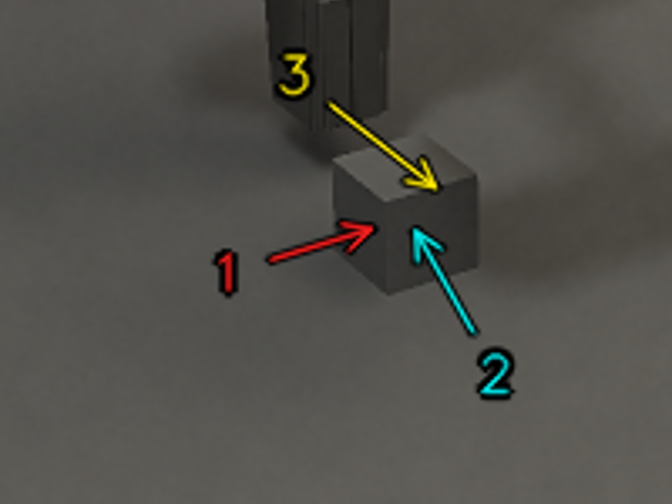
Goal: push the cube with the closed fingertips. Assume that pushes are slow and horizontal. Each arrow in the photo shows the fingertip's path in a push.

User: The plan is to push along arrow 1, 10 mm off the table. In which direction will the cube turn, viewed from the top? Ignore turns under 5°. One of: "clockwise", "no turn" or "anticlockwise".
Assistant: no turn
